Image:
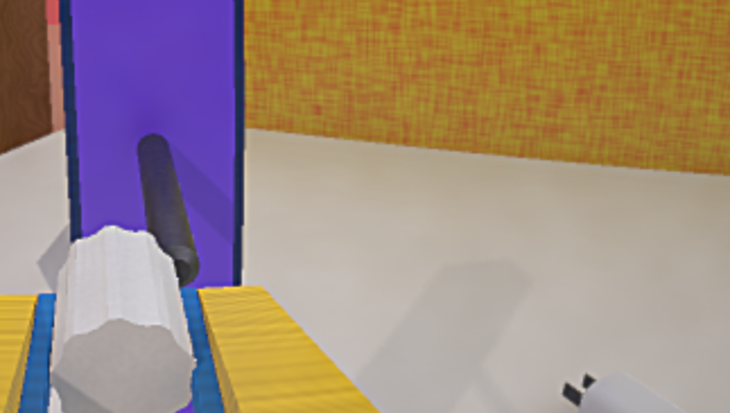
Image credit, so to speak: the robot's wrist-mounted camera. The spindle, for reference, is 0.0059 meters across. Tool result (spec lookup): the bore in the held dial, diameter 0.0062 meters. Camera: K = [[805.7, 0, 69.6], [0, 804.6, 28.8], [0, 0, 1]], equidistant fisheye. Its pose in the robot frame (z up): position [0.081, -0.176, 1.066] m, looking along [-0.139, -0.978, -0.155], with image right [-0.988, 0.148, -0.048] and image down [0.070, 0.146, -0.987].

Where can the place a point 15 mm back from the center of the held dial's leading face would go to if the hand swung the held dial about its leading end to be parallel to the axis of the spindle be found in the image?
(118, 341)
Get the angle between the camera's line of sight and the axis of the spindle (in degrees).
26.8
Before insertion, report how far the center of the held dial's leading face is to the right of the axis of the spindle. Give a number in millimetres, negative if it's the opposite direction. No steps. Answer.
-7.3
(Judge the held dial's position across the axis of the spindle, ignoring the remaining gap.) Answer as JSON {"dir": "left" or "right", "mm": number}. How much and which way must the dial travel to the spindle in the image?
{"dir": "right", "mm": 7.3}
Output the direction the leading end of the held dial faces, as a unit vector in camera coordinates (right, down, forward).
[0.02, -0.16, 0.99]
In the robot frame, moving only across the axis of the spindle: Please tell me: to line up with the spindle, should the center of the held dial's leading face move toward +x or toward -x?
-x
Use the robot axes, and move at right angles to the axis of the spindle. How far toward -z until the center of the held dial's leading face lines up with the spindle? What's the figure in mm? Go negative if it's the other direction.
-0.3
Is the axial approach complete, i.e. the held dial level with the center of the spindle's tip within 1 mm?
yes
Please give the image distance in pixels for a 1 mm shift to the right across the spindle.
8.3
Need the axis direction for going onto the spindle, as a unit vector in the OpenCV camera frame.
[0.04, -0.16, 0.99]
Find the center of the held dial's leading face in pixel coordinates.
(116, 277)
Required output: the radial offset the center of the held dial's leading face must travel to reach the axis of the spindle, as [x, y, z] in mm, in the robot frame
[-7.1, 1.4, 0.3]
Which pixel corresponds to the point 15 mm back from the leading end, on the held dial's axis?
(120, 341)
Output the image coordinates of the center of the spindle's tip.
(176, 271)
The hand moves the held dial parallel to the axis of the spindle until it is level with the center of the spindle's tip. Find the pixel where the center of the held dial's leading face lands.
(116, 276)
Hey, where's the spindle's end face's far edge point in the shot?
(177, 284)
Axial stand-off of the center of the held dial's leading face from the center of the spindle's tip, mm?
0.3 mm
